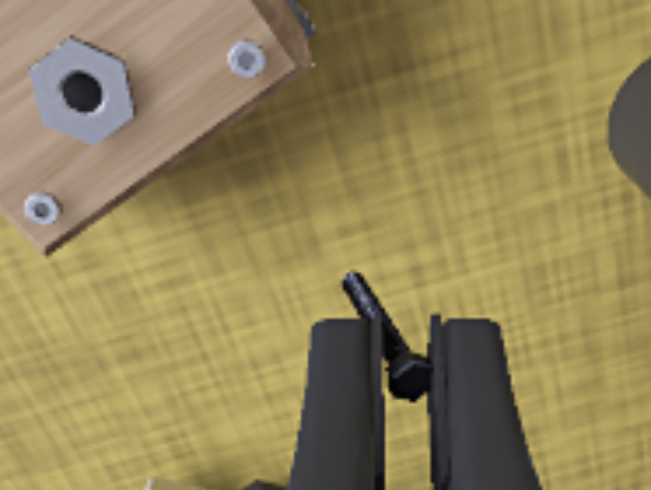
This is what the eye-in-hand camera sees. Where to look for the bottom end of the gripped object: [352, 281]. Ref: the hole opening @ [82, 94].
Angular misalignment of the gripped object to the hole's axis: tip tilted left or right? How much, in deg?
left, 10°
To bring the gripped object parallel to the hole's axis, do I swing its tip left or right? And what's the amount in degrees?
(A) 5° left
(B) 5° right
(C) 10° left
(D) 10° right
D
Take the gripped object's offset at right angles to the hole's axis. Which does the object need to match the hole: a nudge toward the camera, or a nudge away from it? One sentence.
It needs a nudge toward the camera.
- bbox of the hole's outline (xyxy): [61, 73, 102, 114]
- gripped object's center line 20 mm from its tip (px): [404, 367]
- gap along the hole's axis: 8.2 mm
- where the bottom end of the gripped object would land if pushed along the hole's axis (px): [346, 252]
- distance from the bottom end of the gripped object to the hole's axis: 36.6 mm
